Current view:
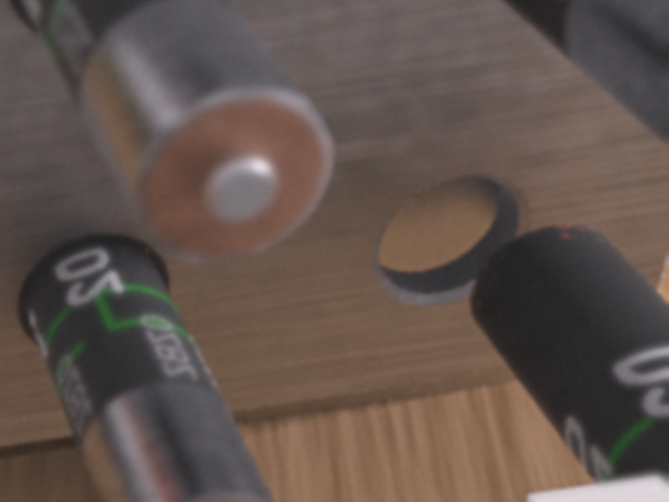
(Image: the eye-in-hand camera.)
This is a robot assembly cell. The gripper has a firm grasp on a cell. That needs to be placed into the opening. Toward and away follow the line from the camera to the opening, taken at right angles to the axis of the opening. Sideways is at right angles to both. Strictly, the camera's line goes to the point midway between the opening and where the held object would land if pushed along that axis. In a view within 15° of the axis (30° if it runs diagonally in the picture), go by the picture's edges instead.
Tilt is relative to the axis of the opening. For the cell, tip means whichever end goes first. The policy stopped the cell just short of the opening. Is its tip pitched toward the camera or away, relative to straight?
Its tip is pitched away from the camera.
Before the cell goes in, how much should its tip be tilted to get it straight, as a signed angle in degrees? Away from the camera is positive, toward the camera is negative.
-3.2°
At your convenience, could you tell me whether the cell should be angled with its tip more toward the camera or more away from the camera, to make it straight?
Toward
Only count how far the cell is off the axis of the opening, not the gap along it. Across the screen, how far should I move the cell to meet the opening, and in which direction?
3 mm to the left
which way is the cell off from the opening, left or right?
right
